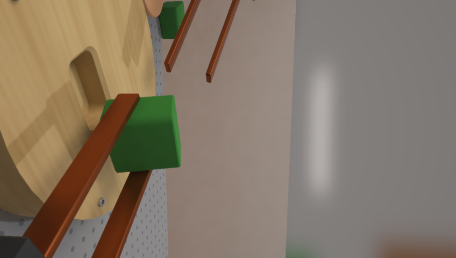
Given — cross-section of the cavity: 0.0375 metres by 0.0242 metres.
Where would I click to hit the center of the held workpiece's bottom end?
(111, 137)
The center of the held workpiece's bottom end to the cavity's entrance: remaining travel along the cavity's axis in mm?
9.7 mm
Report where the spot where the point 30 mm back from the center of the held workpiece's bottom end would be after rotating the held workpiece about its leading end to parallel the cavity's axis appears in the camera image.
(169, 138)
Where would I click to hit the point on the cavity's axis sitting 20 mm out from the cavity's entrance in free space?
(131, 91)
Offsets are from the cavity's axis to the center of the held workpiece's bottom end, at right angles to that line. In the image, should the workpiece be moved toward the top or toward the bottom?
Top
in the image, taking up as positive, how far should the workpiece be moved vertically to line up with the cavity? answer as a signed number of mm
+23.2 mm
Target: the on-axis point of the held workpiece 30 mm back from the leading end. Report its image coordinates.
(171, 132)
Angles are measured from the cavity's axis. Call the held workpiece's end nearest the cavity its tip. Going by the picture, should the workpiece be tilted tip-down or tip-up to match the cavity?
tip-up
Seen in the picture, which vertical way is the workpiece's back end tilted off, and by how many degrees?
Up, 6°
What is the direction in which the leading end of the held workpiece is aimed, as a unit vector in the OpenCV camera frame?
[-0.99, 0.08, -0.09]
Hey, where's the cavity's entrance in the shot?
(93, 91)
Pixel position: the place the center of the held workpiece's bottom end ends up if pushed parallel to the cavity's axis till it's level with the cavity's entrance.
(93, 136)
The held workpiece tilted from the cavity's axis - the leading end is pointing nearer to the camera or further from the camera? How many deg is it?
Nearer, 11 deg
